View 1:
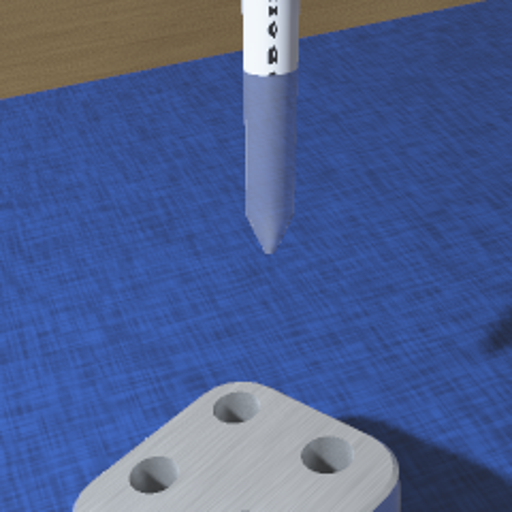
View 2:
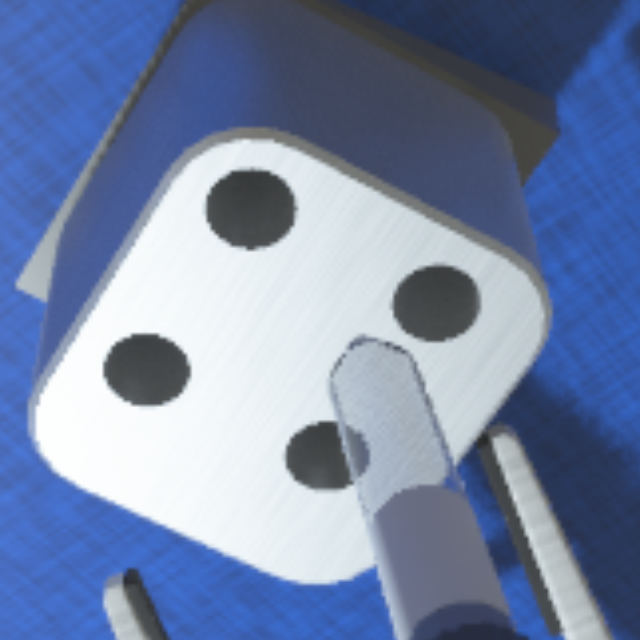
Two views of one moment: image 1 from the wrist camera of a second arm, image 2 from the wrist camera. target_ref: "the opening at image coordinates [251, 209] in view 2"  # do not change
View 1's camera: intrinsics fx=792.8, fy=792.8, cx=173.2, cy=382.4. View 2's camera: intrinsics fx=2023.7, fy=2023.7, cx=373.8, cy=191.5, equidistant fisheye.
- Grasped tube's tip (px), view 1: (270, 251)
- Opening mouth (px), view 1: (236, 407)
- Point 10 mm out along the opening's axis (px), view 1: (230, 374)
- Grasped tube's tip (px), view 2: (361, 344)
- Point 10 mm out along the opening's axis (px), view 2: (250, 249)
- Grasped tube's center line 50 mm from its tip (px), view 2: (452, 622)
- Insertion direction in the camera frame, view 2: [-0.05, -0.46, 0.89]
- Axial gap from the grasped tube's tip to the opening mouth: 38.9 mm
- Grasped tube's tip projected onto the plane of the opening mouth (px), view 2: (347, 174)
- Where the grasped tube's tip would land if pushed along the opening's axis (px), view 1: (289, 396)

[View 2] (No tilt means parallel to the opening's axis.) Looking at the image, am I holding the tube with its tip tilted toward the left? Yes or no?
Yes

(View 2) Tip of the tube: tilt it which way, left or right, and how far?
6° to the right

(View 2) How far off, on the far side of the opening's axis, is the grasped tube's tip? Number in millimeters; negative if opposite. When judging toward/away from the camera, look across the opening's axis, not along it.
-4.2

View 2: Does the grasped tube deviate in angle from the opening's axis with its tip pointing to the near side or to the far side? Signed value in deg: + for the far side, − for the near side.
4

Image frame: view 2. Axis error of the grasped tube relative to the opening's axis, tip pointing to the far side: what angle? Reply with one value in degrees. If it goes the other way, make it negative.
4

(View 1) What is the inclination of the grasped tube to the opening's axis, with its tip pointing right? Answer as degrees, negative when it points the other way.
-7
